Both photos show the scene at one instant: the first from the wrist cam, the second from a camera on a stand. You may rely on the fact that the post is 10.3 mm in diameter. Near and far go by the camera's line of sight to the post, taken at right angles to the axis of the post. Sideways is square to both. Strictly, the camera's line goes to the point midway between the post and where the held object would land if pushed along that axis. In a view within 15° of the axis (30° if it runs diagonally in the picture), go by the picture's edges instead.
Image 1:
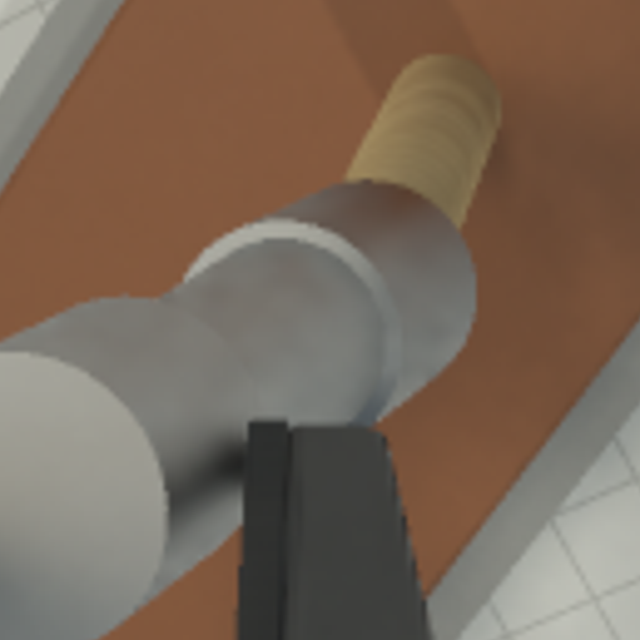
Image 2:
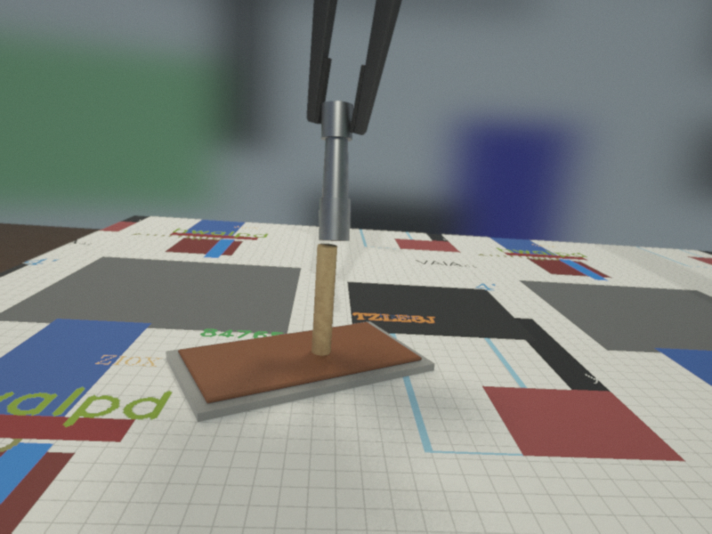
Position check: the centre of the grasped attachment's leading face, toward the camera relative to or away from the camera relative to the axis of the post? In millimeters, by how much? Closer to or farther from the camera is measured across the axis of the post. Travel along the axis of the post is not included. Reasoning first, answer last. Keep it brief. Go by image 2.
Image 2: leading end at x=334, y=240, post at x=327, y=245
Image 1: leading end at x=370, y=287, post at x=350, y=321
Let g be the gap along the axis, d the offset away from image 2's camera, and s the offset to the right in image 2
s ≈ 3.2 mm
In image 2 it looks 2.6 mm out along the axis: 0.98 g + 0.22 d = 2.6
In image 1 it looks 0.4 mm across the axis (right is positive): -0.77 d + 0.63 s = 0.4
Solving: g = 2.2 mm, d = 2.1 mm
Answer: away, 2.1 mm
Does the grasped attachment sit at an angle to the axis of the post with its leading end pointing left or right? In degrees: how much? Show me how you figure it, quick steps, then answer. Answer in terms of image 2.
Leading end at x=334, y=240
50 mm back along its center line: x=336, y=140
If it were straight, that would be at x=340, y=138
The difference has a component of 3.6 px left
At about 2.05 px/mm, that's 3.6 / 2.05 = 1.8 mm
Its back end leans asin(1.8 / 50) = 2° that way, so its leading end points right
Answer: right, 2°
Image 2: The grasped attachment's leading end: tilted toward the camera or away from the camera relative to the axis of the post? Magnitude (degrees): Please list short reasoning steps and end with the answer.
If it were straight, the grasped attachment would be seen about 78° from end-on
It's seen about 90° from end-on
Its back end leans 90 - 78 = 12° away from the camera, so its leading end points toward the camera
Answer: toward, 12°
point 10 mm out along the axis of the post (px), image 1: x=328, y=369
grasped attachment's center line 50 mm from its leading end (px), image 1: x=136, y=432
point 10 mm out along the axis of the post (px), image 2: x=328, y=225
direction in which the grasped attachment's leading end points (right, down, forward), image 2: [-0.03, 1.00, 0.06]
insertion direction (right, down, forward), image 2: [-0.07, 0.96, 0.25]
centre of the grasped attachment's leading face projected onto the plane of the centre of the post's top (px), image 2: x=333, y=245
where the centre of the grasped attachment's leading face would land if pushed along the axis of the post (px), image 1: x=375, y=278
